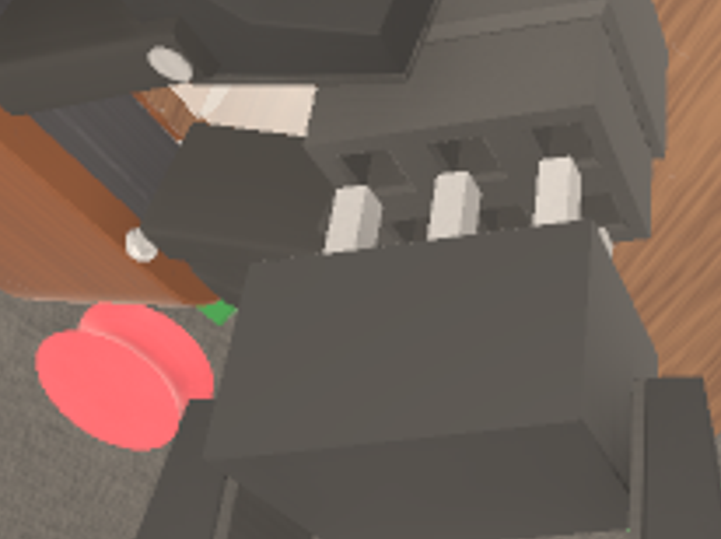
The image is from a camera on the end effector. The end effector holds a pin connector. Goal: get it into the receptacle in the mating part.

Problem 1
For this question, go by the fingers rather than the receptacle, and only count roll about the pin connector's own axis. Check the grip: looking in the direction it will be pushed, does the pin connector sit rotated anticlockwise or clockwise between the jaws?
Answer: It sits rotated anticlockwise between the jaws.
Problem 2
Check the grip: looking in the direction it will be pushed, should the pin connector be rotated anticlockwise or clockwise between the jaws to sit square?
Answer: It should be rotated clockwise between the jaws.
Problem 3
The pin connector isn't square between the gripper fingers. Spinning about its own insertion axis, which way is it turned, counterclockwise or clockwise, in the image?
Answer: counterclockwise
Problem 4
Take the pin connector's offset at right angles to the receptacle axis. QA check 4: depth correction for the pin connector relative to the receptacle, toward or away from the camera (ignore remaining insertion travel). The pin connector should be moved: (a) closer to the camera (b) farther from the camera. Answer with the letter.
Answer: b
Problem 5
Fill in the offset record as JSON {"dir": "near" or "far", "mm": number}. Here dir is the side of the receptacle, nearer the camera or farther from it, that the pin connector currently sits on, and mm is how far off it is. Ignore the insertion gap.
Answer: {"dir": "near", "mm": 5.0}
